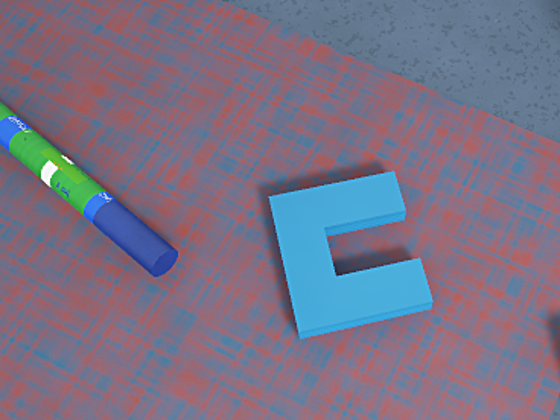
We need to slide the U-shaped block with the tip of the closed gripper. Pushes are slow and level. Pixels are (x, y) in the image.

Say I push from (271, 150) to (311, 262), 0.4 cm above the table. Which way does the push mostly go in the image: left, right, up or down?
down

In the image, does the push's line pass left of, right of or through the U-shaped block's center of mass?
Left of it

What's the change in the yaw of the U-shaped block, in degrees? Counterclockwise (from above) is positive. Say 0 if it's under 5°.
23
